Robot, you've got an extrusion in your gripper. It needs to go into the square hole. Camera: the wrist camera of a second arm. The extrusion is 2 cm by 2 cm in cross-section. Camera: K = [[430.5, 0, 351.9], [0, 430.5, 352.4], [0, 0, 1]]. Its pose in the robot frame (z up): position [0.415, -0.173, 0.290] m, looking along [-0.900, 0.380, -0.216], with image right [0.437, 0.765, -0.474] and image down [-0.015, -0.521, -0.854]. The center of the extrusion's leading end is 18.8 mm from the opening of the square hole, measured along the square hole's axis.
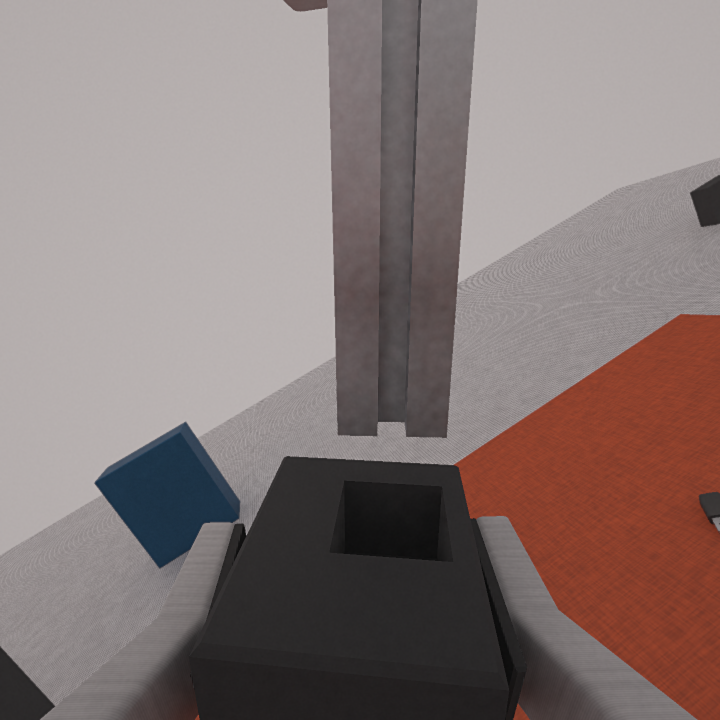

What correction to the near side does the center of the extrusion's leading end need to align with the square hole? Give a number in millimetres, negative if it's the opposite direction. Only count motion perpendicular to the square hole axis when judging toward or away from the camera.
9
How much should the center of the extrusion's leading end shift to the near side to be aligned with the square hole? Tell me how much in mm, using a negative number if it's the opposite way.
9
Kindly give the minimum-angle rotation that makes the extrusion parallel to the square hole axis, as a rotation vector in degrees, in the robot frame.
[-1, -1, 0]
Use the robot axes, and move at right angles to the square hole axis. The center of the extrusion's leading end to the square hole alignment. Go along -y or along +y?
-y
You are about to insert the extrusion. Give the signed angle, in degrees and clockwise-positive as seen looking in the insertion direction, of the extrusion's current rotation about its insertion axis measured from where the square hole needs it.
-2.7°
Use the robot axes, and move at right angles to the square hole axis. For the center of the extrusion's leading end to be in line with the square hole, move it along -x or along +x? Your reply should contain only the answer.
+x
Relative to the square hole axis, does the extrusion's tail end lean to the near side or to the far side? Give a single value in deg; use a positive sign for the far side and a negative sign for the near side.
-1.0
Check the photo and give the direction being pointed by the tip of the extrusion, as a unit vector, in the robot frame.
[-0.30, -0.36, -0.88]
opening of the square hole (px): x=391, y=515
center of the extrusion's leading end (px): x=390, y=411
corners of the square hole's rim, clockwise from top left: x=344, y=480, x=442, y=486, x=453, y=562, x=329, y=552
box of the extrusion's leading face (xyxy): [337, 391, 446, 437]
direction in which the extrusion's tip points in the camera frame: [0.01, 0.94, 0.33]
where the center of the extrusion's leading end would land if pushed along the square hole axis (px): x=388, y=489
